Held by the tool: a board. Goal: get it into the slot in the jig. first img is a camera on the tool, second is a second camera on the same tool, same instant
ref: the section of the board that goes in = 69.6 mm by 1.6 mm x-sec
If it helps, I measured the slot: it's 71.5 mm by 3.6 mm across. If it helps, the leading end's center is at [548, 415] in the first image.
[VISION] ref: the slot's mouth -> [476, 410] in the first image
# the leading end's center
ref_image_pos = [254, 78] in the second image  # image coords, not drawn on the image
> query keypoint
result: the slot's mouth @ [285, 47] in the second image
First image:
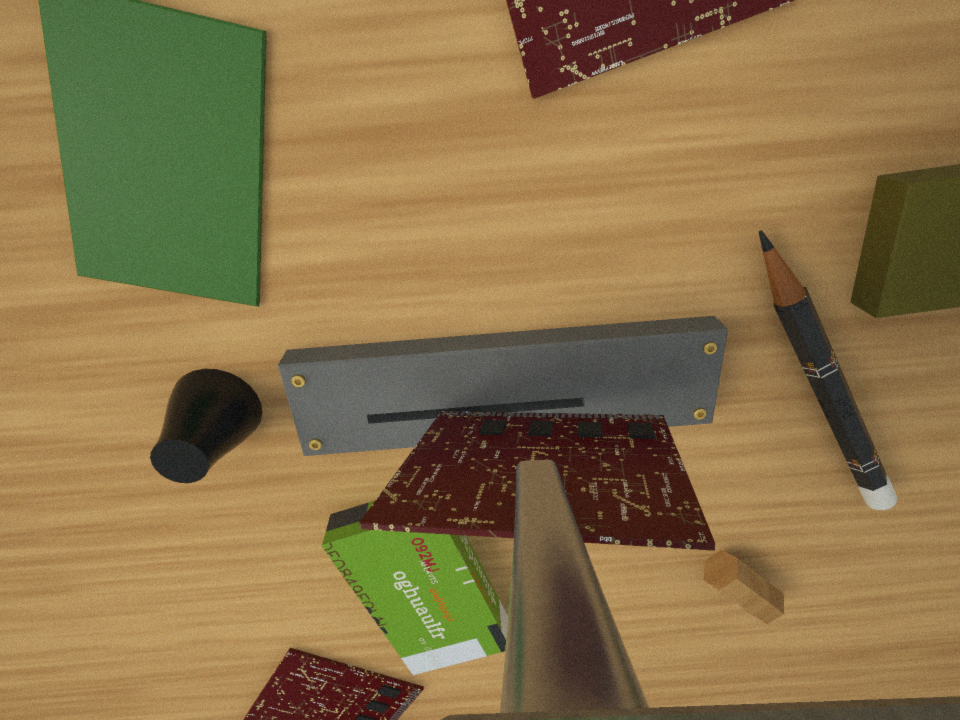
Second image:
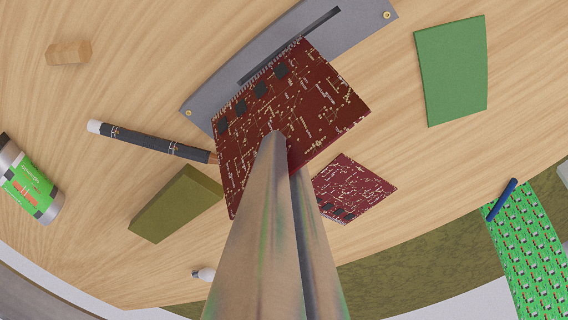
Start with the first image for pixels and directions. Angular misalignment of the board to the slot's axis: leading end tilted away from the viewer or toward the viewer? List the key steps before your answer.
If it were straight, the board would be seen about 36° from end-on
It's seen about 20° from end-on
Its rear end leans 36 - 20 = 16° toward the viewer, so its leading end points away from the viewer
So: away

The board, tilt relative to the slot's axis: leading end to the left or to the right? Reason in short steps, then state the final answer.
Leading end at [548, 415]
30 mm back along its center line: [541, 454]
If it were straight, that would be at [565, 478]
The difference has a component of 20.2 px to the left
At about 3.77 px/mm, that's 20.2 / 3.77 = 5.4 mm
Its rear end leans asin(5.4 / 30) = 10° that way, so its leading end points to the right
So: right

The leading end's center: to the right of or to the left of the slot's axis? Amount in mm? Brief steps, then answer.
Leading end at [548, 415], slot at [476, 410]
Gap along the axis ≈ 7.4 mm
Pushed straight in, it lands at [544, 402]
Its miss has a component of 69.2 px to the right
Scale that way ≈ 3.05 px/mm
Offset = 69.2 / 3.05 = 22.7 mm
So: right, 22.7 mm
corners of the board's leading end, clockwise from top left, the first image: [445, 410], [658, 414], [658, 419], [445, 415]
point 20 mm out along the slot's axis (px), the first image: [478, 448]
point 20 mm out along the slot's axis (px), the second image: [283, 61]
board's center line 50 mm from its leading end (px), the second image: [279, 137]
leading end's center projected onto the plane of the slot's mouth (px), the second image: [255, 72]
